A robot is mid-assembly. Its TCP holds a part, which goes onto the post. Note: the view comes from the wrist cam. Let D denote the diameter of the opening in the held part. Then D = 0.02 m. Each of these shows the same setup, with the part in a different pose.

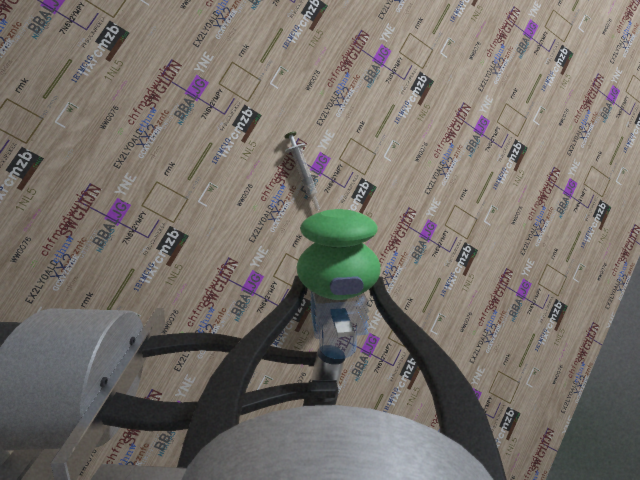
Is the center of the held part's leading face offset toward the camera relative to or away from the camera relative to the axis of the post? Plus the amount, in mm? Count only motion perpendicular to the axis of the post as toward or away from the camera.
away, 2.5 mm
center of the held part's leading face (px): (337, 346)
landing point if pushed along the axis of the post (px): (336, 353)
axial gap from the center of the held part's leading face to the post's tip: 4.9 mm

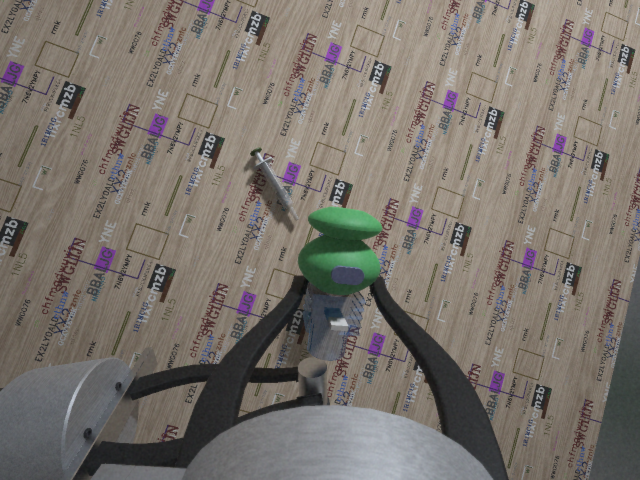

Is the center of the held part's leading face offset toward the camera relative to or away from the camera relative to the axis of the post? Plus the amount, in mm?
away, 1.0 mm

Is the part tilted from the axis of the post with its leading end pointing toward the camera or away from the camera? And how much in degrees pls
toward, 9 degrees
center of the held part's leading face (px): (325, 350)
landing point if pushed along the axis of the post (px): (325, 365)
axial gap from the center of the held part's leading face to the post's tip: 11.5 mm

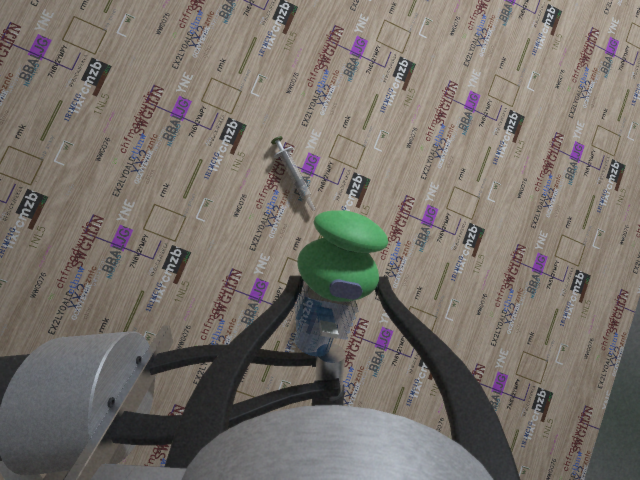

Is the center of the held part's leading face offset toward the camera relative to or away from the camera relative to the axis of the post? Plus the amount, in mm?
away, 3.3 mm

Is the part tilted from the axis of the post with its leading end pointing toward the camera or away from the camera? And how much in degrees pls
0 degrees
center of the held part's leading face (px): (312, 343)
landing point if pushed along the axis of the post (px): (312, 348)
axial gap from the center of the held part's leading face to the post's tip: 3.7 mm

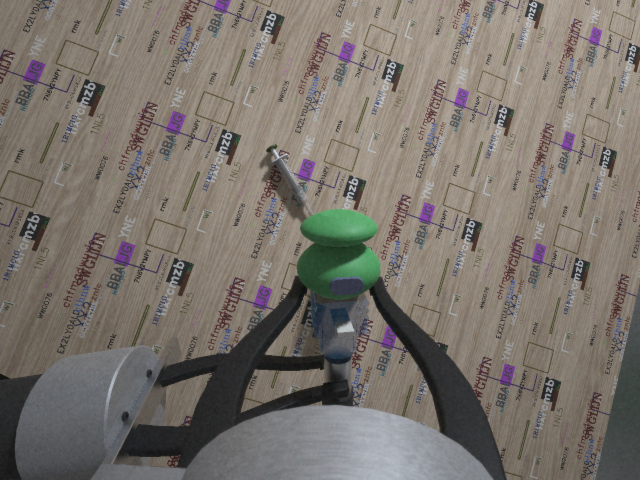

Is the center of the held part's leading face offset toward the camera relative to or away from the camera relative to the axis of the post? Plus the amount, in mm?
0.0 mm

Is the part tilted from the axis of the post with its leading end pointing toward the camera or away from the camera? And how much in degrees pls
0 degrees
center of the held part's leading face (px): (337, 346)
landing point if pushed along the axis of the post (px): (337, 354)
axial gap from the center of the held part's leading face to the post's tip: 5.9 mm
